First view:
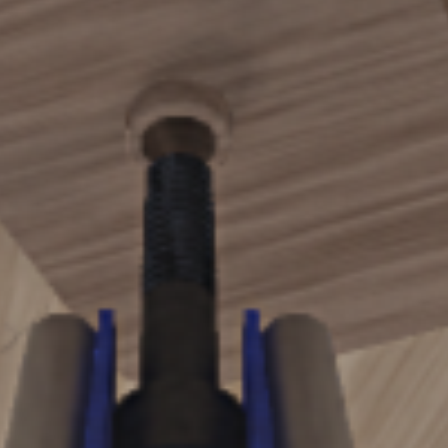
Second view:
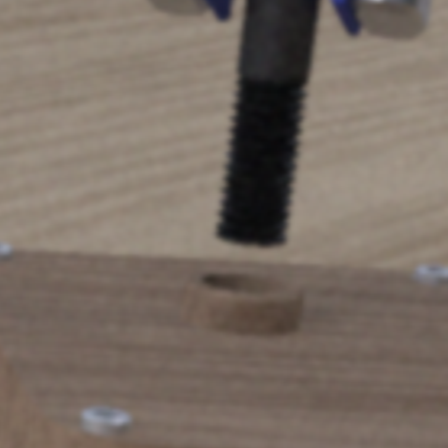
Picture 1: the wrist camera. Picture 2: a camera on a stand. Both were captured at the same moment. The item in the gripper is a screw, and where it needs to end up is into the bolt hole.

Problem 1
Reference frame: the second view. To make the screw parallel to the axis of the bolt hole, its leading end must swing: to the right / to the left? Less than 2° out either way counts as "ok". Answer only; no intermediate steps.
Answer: ok
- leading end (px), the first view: [179, 174]
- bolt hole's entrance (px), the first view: [178, 143]
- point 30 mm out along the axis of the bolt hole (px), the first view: [178, 371]
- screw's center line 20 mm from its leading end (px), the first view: [179, 325]
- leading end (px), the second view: [250, 239]
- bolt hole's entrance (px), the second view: [244, 283]
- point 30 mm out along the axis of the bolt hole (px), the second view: [282, 2]
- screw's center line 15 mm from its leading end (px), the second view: [269, 100]
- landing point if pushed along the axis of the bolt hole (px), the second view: [244, 283]
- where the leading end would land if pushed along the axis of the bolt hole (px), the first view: [179, 144]
